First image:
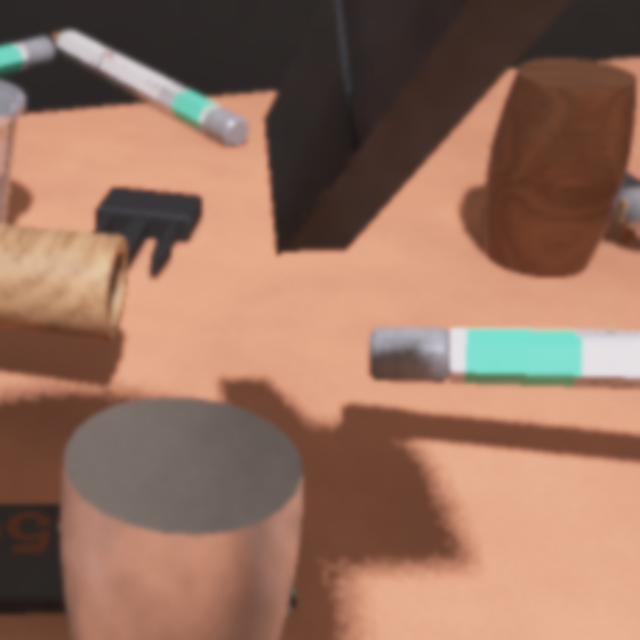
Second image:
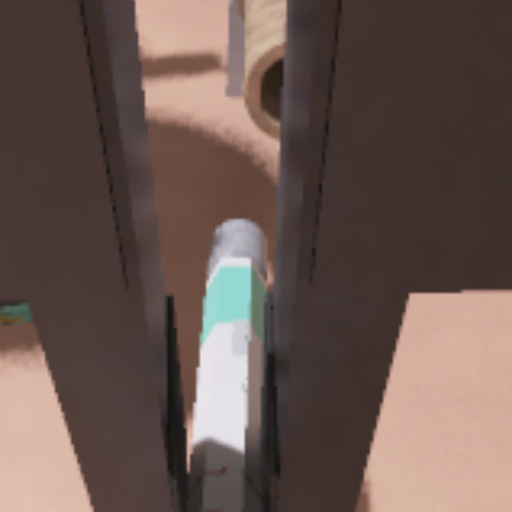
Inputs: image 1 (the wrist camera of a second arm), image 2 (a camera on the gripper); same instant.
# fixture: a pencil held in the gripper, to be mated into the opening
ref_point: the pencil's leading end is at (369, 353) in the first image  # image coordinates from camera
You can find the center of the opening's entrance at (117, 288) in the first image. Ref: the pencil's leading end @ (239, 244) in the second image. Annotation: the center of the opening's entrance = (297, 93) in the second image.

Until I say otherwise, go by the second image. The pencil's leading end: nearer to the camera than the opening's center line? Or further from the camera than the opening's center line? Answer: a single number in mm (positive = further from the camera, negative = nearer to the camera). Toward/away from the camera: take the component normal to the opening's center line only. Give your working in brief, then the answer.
The second image: leading end at (239, 244), opening at (297, 93)
The first image: leading end at (369, 353), opening at (117, 288)
Let g be the gap along the axis, d the offset away from the second image's camera, and s the offset to the right in the second image
s ≈ -10.5 mm
In the second image it looks 21.5 mm out along the axis: 0.45 g + 0.89 d + 0.04 s = 21.5
In the first image it looks 44.1 mm out along the axis: 0.98 g + 0.1 d + 0.16 s = 44.1
Solving: g = 46.6 mm, d = 1.1 mm
Answer: 1.1
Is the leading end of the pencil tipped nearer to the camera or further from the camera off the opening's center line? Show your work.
Leading end at (239, 244)
50 mm back along its center line: (229, 416)
If it were straight, that would be at (236, 455)
The difference has a component of 36.7 px nearer to the camera
At about 5.65 px/mm, that's 36.7 / 5.65 = 6.5 mm
Its back end leans asin(6.5 / 50) = 7° that way, so its leading end points further from the camera
Answer: further
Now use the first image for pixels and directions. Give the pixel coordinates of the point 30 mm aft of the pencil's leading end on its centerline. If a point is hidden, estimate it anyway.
(561, 358)
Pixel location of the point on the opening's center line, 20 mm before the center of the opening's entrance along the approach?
(223, 300)
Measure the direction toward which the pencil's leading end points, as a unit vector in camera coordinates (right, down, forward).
[-0.94, -0.03, 0.34]
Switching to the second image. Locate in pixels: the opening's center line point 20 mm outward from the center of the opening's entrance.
(299, 151)
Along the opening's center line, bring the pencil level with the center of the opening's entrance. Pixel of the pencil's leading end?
(241, 98)
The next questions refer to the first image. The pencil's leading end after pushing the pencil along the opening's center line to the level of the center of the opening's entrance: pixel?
(104, 322)
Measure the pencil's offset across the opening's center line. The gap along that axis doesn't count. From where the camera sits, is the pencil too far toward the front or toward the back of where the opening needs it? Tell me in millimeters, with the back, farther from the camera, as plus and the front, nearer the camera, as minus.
-8.3 mm
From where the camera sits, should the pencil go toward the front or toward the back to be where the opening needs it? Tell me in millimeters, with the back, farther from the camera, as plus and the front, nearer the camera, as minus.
+8.3 mm
